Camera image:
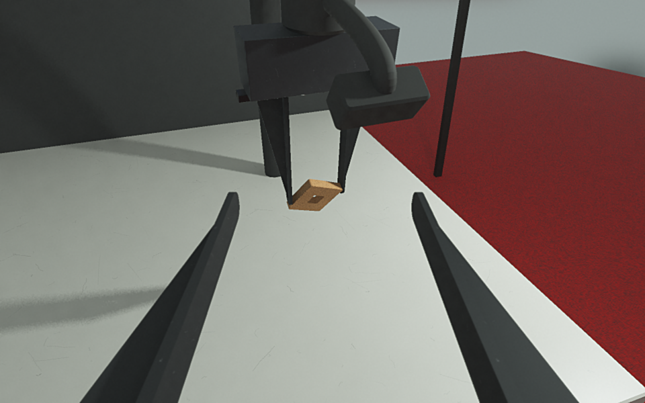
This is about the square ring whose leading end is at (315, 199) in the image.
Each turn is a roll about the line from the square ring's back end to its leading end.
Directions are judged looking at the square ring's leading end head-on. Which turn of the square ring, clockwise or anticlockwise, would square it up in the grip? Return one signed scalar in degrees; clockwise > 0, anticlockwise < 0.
-29

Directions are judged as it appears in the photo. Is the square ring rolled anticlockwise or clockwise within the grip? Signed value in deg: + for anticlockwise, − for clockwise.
-29

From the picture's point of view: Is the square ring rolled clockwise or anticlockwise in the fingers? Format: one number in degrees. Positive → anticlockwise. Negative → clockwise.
-29

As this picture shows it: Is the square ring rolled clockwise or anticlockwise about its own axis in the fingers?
clockwise
